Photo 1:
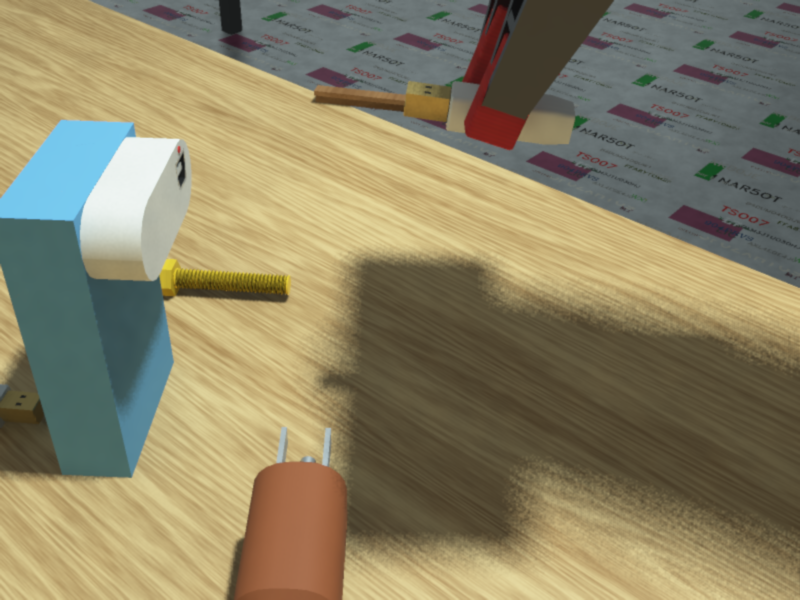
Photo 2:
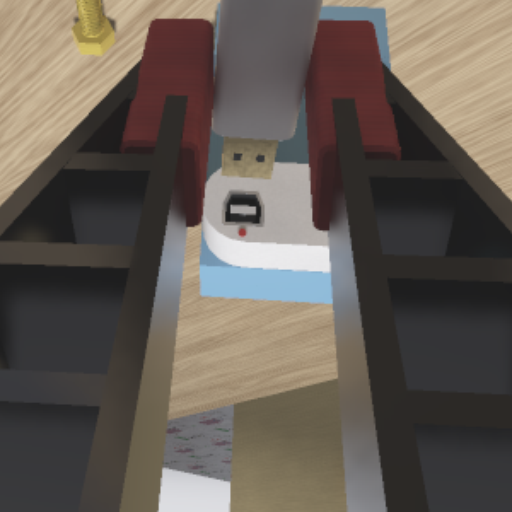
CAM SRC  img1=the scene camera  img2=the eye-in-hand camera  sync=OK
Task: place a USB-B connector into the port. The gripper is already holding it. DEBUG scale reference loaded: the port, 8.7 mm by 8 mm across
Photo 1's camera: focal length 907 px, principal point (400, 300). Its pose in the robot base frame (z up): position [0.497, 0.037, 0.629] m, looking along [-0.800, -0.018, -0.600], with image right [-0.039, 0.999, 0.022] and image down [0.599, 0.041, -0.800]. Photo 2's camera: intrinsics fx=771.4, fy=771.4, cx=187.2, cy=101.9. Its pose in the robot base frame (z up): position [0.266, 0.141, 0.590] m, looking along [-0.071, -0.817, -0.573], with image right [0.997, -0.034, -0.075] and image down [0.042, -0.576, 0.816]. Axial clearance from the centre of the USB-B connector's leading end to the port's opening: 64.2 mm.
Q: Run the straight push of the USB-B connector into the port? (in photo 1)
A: Not yet. Tilt the USB-B connector's tail end 6° toward the top of the picture, pivoting on its leading end. Move the USB-B connector 22.0 mm toward the bottom of the picture and 10.8 mm away from the viewer. Then push it straight in.
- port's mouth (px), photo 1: (181, 170)
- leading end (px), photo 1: (405, 99)
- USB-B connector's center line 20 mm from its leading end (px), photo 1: (478, 109)
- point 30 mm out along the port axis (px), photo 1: (284, 174)
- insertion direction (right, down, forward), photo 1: [-1.00, -0.04, 0.02]
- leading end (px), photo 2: (246, 160)
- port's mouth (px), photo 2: (243, 208)
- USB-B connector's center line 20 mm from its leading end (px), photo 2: (257, 78)
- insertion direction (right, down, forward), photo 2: [0.03, 0.58, 0.82]
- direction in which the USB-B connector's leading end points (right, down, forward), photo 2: [-0.03, 0.64, 0.77]
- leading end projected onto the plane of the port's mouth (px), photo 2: (238, 302)
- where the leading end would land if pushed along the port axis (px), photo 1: (170, 90)
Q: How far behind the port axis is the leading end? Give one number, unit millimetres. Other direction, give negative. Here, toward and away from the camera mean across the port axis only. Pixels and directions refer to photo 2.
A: -24.5
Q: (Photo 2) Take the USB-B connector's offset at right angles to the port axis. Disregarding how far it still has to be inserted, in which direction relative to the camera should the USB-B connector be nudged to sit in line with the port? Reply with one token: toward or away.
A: away
